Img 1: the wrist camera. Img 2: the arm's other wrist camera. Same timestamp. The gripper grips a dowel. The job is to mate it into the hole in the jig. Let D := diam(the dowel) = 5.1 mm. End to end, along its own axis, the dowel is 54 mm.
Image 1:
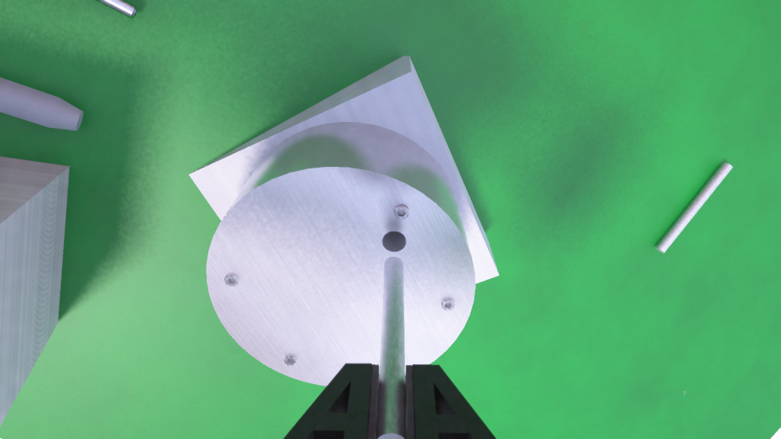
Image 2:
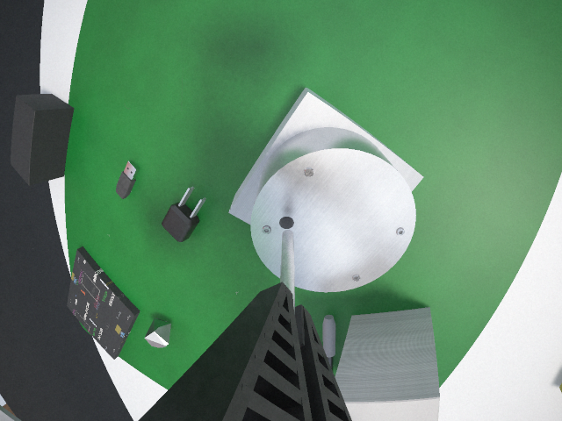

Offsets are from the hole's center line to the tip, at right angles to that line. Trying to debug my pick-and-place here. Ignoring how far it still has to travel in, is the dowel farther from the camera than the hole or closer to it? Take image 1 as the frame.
Farther
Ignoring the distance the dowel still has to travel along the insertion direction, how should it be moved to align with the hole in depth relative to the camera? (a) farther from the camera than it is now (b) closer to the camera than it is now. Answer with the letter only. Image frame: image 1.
b
